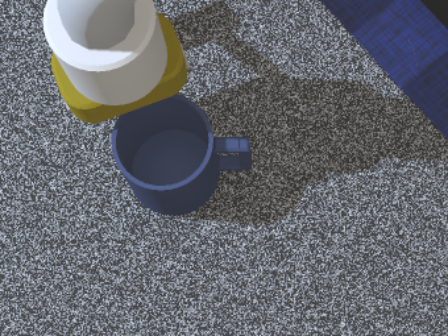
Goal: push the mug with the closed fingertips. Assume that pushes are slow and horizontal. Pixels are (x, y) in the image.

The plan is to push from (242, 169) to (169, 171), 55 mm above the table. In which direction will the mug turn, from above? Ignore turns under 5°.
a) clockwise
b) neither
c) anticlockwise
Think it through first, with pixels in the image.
In the image, it goes mostly left.
The center of mass is at (177, 158). Projected to the push's height, it's at (175, 153).
The push's line passes below the center of mass.
Pushing left, below the center of mass, turns it clockwise.
Answer: a
